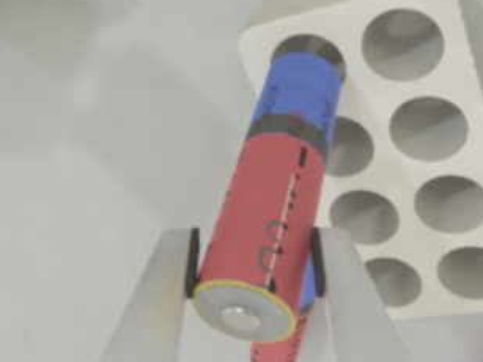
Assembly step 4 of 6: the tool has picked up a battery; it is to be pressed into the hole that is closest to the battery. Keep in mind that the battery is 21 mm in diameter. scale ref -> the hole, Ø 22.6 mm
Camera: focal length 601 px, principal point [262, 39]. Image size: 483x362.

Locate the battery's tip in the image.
[304, 81]
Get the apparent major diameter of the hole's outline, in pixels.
78
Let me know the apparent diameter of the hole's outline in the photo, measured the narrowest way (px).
68
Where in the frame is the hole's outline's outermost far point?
[297, 100]
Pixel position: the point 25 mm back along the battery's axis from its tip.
[287, 145]
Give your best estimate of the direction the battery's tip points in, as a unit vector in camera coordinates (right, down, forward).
[0.22, -0.58, 0.78]
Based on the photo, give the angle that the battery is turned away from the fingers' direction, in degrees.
18
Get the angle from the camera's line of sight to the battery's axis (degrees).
41
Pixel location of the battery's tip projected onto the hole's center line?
[304, 79]
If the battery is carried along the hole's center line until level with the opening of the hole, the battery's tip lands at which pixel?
[307, 70]
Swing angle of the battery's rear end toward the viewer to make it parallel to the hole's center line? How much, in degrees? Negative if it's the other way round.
12
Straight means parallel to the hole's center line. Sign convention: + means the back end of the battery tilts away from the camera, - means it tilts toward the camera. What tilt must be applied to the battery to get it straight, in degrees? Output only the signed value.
-12
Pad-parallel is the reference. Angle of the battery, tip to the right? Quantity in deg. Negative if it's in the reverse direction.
14
